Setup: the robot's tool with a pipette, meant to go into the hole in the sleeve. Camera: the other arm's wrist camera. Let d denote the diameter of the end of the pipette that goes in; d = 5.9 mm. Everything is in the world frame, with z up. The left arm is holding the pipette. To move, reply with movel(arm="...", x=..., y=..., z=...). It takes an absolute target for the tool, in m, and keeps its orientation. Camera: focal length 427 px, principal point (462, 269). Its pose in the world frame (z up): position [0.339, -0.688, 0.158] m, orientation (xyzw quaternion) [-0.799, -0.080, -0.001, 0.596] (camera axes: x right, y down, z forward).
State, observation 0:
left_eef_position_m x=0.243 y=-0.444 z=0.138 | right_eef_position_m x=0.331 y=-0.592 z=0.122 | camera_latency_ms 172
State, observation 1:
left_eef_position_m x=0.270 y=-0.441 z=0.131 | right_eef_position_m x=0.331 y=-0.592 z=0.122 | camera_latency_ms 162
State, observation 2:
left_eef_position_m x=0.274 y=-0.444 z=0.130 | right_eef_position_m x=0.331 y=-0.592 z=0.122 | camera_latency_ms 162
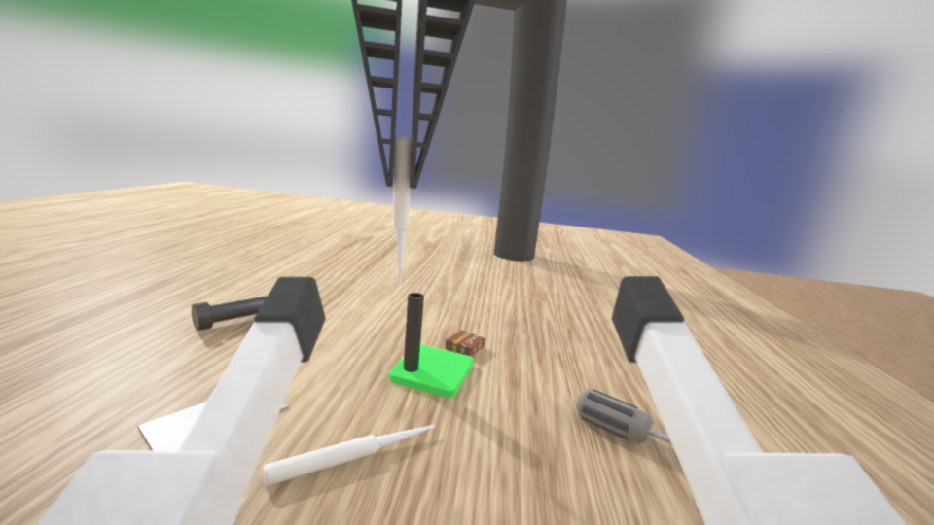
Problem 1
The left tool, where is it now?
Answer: x=0.274 y=-0.444 z=0.130
